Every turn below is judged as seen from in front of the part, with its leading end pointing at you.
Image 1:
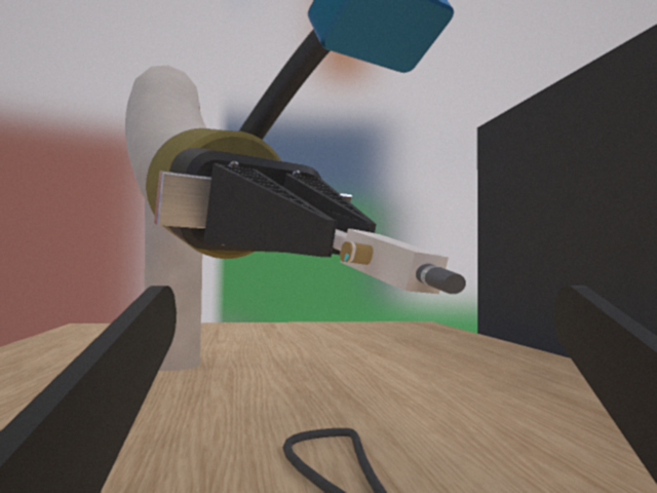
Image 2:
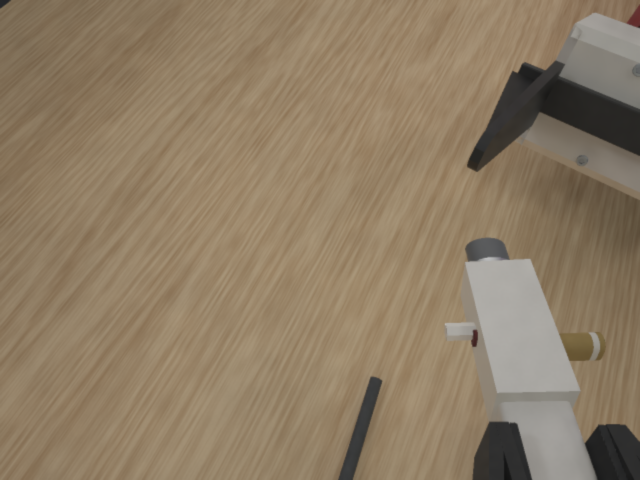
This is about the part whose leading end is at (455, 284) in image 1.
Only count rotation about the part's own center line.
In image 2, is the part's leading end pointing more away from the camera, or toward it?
Away
